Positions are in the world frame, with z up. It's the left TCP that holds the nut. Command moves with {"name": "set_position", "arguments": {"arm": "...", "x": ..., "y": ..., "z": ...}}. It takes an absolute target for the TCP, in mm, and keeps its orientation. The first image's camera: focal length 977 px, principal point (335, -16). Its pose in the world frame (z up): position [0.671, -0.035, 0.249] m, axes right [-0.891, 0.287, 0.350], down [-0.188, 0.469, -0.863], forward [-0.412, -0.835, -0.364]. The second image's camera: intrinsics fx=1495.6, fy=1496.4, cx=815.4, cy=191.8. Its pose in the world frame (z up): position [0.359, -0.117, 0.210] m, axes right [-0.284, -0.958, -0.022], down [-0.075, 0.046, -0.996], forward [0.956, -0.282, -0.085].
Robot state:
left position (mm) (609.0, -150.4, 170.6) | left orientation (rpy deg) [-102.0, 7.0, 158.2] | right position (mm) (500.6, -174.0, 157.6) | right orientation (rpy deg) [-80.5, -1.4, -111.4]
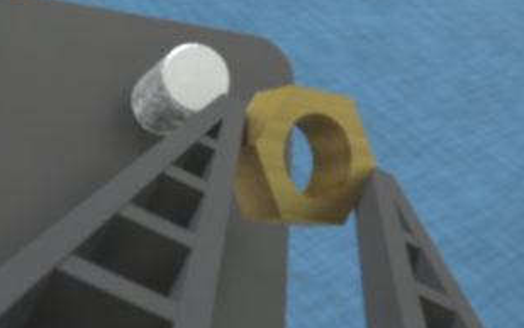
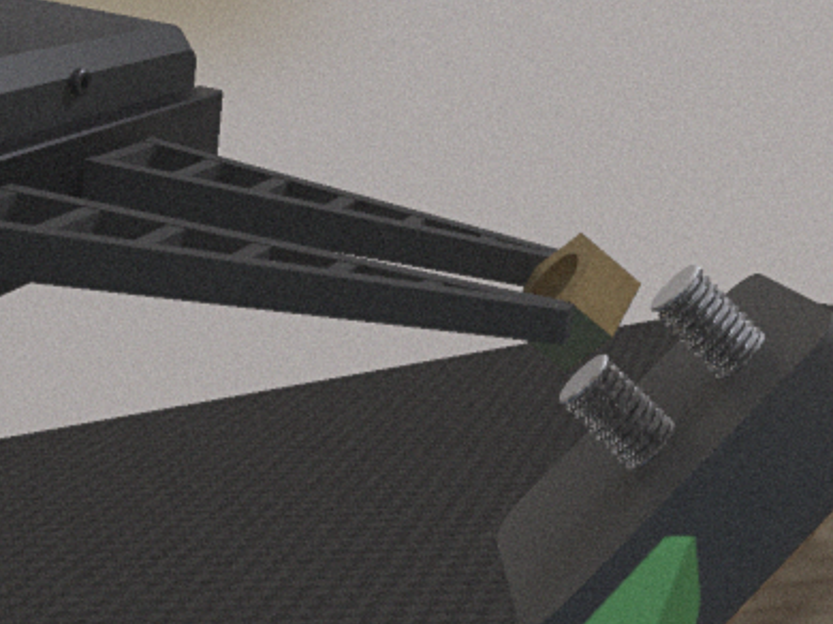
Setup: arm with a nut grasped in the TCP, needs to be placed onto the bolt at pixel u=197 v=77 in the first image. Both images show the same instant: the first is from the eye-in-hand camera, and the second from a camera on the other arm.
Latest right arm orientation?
[-80.5, -1.4, -111.4]
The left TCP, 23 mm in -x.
{"name": "set_position", "arguments": {"arm": "left", "x": 586.0, "y": -150.4, "z": 170.6}}
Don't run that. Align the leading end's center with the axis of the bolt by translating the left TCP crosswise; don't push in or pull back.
{"name": "set_position", "arguments": {"arm": "left", "x": 620.7, "y": -160.6, "z": 179.8}}
